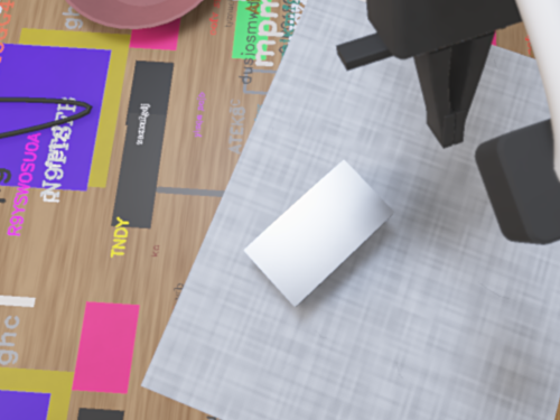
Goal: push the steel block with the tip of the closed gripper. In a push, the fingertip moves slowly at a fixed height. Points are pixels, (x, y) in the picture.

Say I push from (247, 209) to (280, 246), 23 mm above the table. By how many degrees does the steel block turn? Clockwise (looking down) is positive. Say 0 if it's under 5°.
-20
